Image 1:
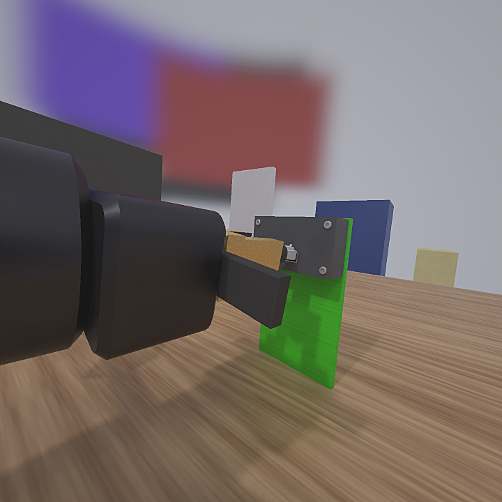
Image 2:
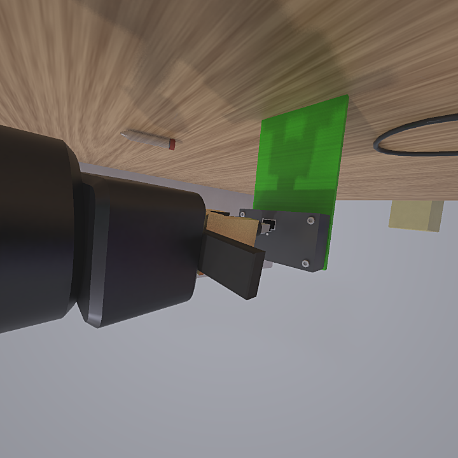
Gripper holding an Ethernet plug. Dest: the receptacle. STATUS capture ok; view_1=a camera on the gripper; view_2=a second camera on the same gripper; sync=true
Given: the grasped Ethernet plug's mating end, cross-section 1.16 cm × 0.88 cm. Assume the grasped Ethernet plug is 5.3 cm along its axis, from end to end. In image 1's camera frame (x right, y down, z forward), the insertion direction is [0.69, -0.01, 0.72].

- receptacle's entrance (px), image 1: (290, 256)
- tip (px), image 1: (290, 253)
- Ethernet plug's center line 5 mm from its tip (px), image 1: (286, 253)
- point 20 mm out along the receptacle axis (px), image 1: (274, 257)
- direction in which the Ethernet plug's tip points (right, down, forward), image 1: [0.70, 0.04, 0.71]
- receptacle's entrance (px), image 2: (268, 224)
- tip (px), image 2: (263, 226)
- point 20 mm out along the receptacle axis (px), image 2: (254, 223)
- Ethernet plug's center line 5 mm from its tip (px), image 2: (260, 226)
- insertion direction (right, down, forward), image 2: [0.69, 0.01, 0.72]
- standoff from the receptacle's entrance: 3.6 mm
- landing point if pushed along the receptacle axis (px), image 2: (266, 226)
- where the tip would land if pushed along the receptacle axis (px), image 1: (292, 253)
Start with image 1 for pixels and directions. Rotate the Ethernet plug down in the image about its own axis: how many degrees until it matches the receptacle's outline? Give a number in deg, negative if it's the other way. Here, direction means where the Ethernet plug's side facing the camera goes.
-7
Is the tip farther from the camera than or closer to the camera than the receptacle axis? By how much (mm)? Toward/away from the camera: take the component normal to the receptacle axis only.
closer, 2.5 mm
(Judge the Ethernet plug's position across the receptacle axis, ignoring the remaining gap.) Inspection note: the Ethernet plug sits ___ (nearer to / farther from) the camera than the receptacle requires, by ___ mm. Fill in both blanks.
Nearer to, 2.5 mm
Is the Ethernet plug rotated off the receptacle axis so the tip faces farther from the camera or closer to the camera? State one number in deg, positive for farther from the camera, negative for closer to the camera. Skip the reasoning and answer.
0
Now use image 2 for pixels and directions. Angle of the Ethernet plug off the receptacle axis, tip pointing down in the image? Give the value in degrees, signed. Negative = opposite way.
-3
